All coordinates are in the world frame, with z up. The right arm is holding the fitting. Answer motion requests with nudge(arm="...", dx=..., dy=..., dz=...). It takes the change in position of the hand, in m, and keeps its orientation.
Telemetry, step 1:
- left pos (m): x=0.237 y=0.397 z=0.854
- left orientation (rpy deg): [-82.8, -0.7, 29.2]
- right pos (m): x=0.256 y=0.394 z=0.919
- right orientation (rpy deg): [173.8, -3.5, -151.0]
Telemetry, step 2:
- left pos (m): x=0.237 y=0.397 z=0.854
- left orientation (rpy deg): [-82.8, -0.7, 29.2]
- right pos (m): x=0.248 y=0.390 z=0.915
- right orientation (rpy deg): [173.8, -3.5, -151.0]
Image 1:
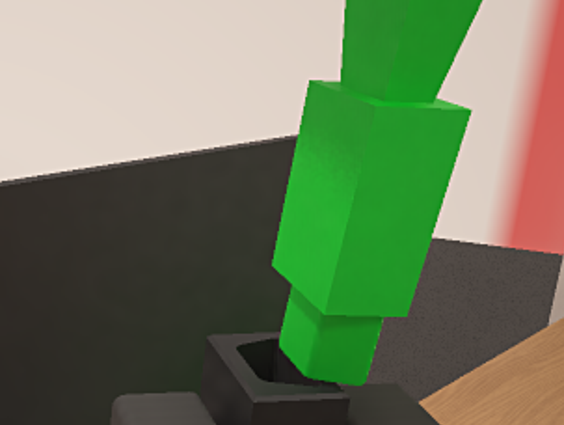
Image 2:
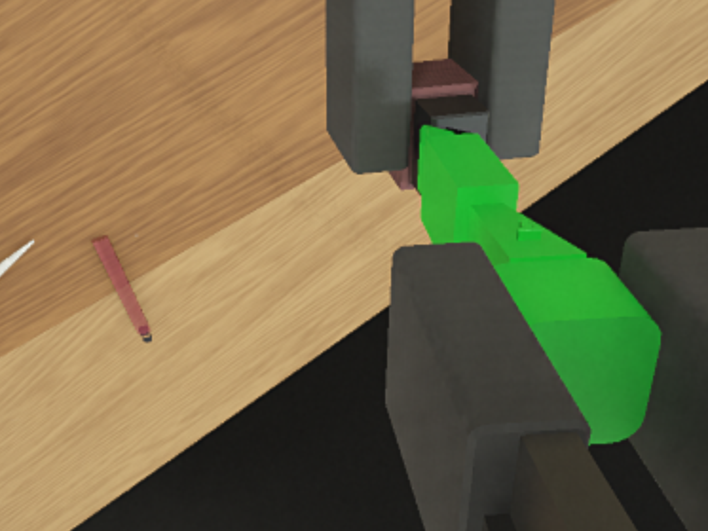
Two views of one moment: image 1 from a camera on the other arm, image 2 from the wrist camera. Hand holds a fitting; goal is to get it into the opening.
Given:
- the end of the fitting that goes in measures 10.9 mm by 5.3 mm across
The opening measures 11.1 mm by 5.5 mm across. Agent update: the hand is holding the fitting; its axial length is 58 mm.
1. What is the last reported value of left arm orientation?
[-82.8, -0.7, 29.2]
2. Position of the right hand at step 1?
x=0.256 y=0.394 z=0.919
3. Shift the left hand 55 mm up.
nudge(arm="left", dx=0.000, dy=0.000, dz=0.055)
